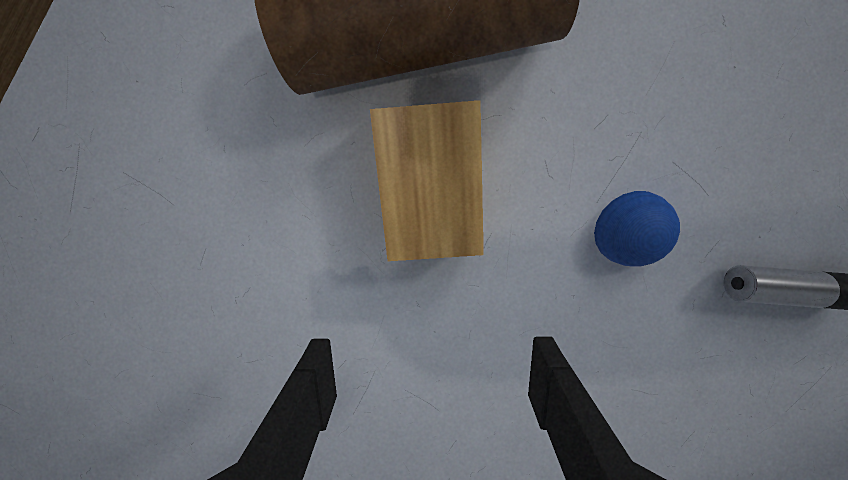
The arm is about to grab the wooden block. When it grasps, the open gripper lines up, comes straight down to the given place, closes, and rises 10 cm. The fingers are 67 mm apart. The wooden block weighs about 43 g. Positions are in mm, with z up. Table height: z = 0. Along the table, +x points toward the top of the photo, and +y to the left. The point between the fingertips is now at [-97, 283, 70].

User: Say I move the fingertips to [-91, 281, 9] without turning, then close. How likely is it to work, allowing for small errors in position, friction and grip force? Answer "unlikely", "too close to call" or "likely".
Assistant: unlikely
